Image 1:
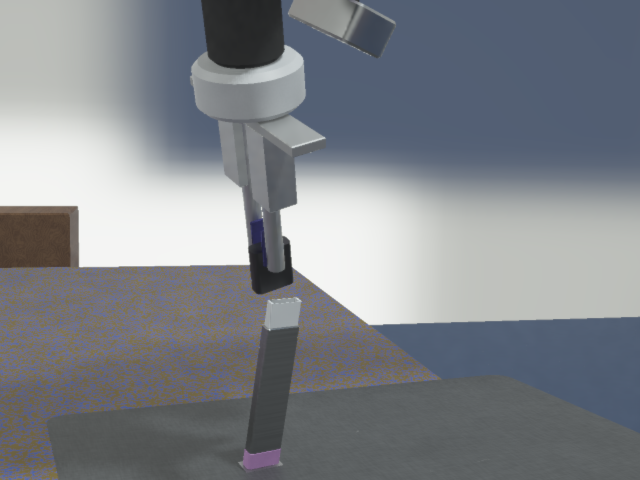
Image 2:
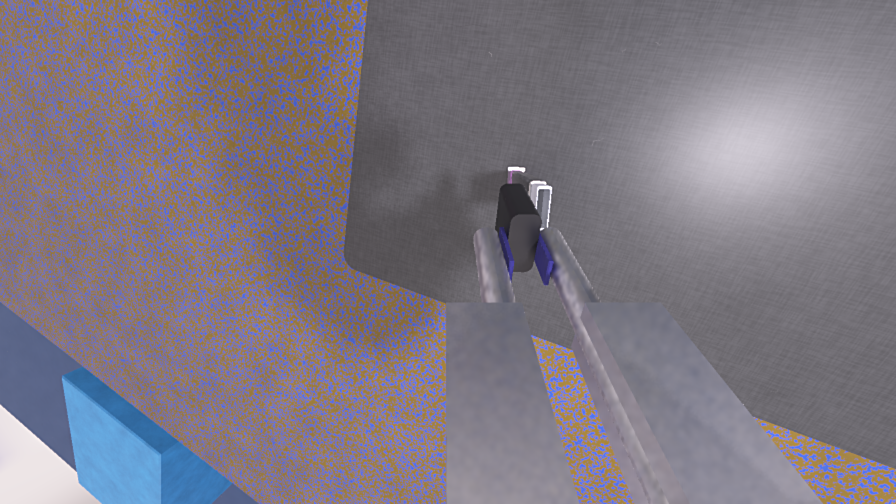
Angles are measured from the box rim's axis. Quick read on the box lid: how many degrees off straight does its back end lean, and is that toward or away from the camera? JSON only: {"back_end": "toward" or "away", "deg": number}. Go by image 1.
{"back_end": "toward", "deg": 13.4}

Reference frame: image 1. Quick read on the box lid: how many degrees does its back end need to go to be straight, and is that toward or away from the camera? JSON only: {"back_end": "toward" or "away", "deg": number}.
{"back_end": "away", "deg": 13.4}

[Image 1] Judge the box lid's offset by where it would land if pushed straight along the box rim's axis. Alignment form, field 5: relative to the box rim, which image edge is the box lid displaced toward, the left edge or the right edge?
Left edge

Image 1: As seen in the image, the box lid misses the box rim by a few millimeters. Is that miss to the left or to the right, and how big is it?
To the left, 8.4 mm

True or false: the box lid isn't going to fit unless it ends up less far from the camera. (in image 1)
True

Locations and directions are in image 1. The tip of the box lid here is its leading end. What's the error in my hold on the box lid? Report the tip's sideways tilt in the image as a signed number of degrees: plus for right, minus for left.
11.0°
